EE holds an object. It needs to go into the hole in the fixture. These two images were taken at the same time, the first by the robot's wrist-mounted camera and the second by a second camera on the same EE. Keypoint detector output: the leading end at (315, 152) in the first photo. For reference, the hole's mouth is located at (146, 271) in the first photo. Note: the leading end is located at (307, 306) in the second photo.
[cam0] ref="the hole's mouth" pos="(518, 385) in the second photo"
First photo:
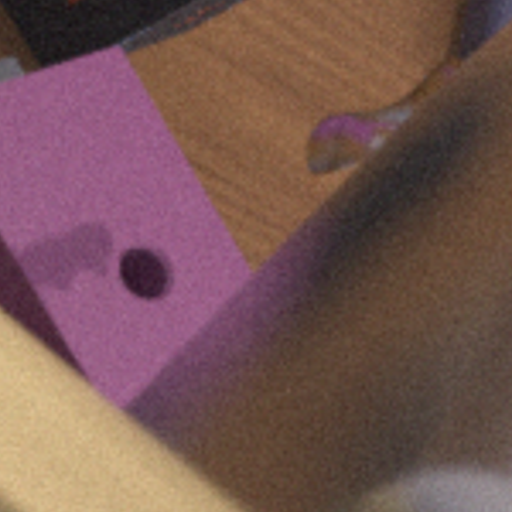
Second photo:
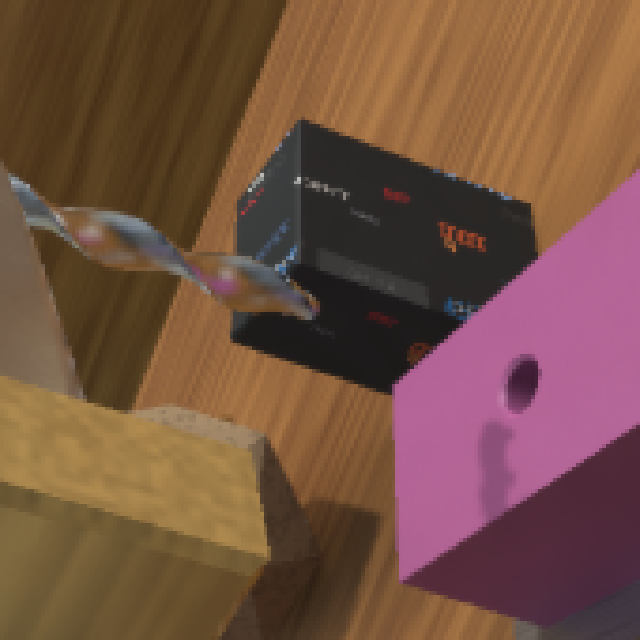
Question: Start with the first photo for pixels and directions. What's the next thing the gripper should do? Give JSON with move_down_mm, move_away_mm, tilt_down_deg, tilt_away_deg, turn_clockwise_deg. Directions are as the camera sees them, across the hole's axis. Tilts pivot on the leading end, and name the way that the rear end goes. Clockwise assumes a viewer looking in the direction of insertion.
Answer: {"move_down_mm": 3.7, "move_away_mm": -3.7, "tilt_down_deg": -2, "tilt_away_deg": 2, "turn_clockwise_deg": 0}
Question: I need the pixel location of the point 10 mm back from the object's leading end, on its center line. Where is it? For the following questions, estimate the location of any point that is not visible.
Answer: (379, 123)
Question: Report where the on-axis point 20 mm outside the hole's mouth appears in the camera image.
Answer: (268, 210)
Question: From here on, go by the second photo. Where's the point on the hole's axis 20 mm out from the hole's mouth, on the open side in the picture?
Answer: (373, 335)
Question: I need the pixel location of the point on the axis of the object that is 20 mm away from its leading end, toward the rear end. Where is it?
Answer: (160, 255)
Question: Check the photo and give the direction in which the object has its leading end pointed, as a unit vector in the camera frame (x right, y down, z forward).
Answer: [0.92, 0.32, 0.21]
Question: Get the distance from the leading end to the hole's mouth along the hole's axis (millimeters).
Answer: 27.0 mm
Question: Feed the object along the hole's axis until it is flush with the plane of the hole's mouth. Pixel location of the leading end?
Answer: (498, 373)
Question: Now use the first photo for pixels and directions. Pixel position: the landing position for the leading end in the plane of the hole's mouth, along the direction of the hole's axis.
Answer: (152, 235)
